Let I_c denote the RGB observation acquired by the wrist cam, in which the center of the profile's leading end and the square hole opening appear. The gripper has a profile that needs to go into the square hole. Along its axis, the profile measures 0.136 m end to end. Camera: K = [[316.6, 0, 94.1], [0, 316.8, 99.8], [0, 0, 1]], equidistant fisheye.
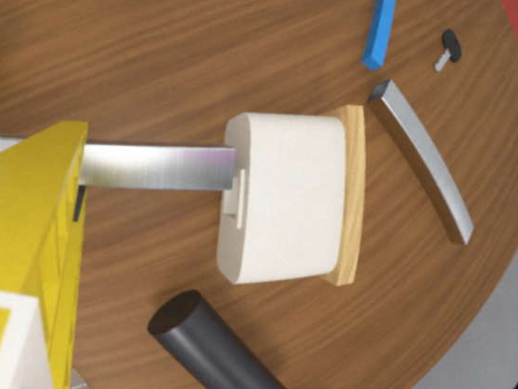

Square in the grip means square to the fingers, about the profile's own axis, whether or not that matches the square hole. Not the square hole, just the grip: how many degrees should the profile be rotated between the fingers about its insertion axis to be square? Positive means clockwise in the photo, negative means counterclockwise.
16°
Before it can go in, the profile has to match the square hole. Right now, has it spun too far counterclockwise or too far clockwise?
clockwise
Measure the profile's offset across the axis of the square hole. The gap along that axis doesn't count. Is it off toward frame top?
Yes
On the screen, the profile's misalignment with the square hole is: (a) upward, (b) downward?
(a) upward
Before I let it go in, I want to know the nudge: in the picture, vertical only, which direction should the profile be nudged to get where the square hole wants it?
Down
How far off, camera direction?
8 mm too close to the camera.
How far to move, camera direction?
8 mm away from the camera.
